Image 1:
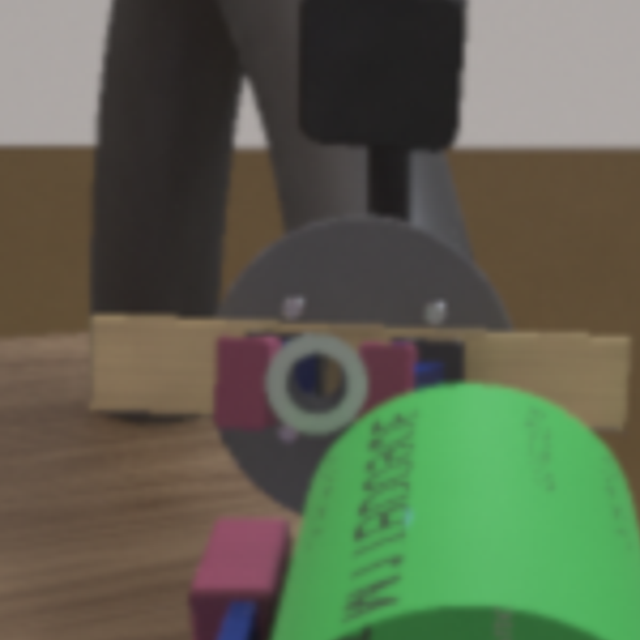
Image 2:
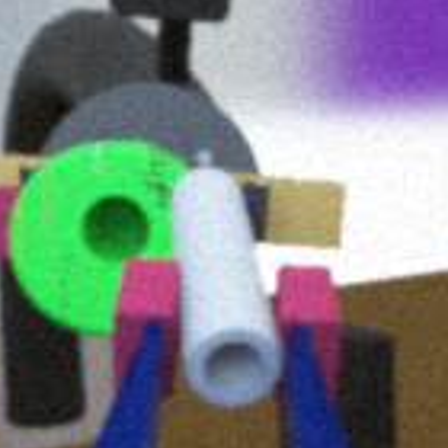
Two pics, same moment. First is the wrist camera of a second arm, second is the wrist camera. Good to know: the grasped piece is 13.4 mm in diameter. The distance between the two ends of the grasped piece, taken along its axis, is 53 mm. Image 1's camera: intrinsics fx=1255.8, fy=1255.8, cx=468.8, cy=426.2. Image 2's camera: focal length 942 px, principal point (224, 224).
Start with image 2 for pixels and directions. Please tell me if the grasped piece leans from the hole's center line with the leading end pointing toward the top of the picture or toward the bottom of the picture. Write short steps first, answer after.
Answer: Leading end at (206, 201)
50 mm back along its center line: (232, 354)
If it were straight, that would be at (199, 228)
The difference has a component of 130.2 px toward the bottom of the picture
At about 7.29 px/mm, that's 130.2 / 7.29 = 17.9 mm
Its tail end leans asin(17.9 / 50) = 21° that way, so its leading end points toward the top of the picture
So: Up

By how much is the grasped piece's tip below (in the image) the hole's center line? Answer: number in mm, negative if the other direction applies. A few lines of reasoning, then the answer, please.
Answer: Leading end at (206, 201), hole at (115, 229)
Gap along the axis ≈ 19.8 mm
Pushed straight in, it lands at (208, 194)
Its miss has a component of 34.5 px toward the top of the picture
Scale that way ≈ 4.81 px/mm
Offset = 34.5 / 4.81 = 7.2 mm
So: -7.2

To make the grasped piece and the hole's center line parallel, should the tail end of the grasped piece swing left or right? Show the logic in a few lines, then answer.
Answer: Leading end at (206, 201)
50 mm back along its center line: (232, 354)
If it were straight, that would be at (199, 228)
The difference has a component of 32.6 px right
At about 7.37 px/mm, that's 32.6 / 7.37 = 4.4 mm
Its tail end leans asin(4.4 / 50) = 5° that way, so its leading end points left
So: Left

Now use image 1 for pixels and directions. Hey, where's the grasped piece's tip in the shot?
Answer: (317, 383)

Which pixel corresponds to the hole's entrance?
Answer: (453, 510)

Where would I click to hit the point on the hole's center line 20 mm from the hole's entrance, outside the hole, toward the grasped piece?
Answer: (455, 440)

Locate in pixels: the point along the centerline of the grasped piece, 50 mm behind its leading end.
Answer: (318, 373)

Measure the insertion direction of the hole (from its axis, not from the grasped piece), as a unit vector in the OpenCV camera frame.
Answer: [0.00, 0.42, -0.91]

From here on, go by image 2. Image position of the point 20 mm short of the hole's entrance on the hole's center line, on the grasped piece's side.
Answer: (103, 240)

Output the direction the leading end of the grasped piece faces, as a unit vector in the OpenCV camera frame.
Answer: [-0.09, -0.45, 0.89]

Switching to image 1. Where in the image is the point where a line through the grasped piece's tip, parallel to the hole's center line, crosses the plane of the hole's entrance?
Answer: (298, 447)

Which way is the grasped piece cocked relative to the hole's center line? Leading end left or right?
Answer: Right

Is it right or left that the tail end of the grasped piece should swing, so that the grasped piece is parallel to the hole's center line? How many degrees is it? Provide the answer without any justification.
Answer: Right, 3°
